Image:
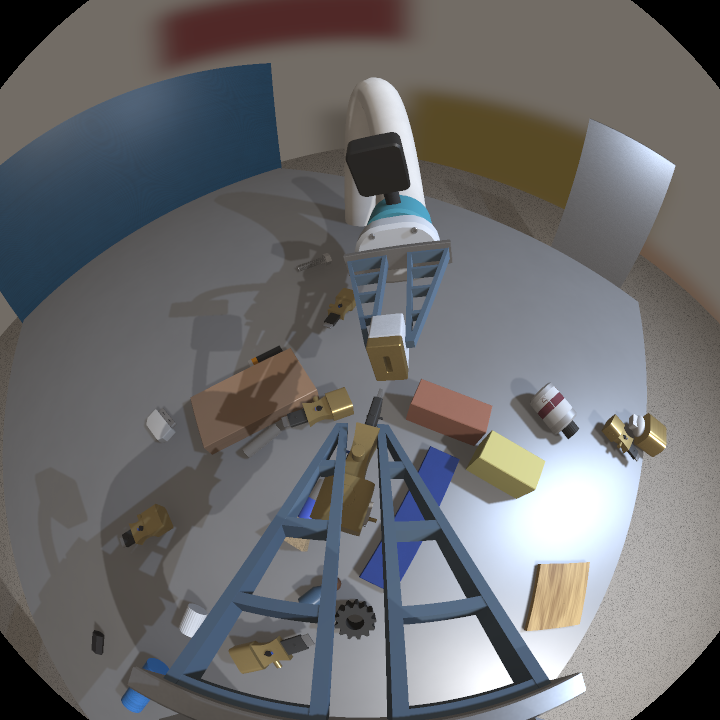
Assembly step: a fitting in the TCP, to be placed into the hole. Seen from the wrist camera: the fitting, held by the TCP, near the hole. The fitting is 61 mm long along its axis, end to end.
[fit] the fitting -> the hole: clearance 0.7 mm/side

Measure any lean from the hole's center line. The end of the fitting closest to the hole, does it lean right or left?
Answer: It leans right.
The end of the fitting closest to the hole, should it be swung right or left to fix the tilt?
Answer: It should be swung left.
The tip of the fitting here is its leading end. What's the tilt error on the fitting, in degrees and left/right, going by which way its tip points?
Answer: 9° right
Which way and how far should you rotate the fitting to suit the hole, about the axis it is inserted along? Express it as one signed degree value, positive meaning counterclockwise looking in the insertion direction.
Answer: +16°
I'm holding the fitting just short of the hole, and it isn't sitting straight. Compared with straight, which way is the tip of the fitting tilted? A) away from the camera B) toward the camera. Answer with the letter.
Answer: B
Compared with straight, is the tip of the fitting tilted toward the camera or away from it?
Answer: The tip is tilted 2° toward the camera.
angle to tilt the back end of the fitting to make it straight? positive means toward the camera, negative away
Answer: +2°
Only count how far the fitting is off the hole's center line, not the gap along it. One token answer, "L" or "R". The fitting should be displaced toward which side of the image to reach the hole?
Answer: R
